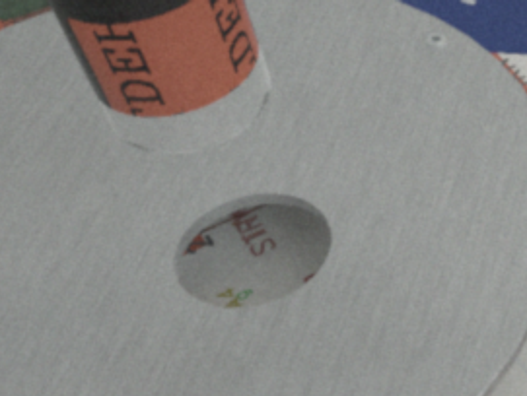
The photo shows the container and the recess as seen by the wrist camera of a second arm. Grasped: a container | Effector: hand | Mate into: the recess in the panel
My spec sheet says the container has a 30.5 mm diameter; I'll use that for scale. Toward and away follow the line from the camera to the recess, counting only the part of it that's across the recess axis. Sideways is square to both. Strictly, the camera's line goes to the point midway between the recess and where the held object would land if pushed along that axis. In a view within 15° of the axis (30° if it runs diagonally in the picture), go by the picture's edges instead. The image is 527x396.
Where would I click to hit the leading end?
(194, 106)

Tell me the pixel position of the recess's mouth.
(252, 248)

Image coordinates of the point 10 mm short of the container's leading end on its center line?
(175, 61)

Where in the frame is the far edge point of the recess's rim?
(232, 199)

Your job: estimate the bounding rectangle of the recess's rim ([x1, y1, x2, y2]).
[173, 193, 331, 307]

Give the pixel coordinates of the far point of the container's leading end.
(177, 67)

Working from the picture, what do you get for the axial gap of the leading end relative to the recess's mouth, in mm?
37.1

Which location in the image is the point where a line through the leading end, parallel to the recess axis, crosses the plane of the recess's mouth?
(252, 247)
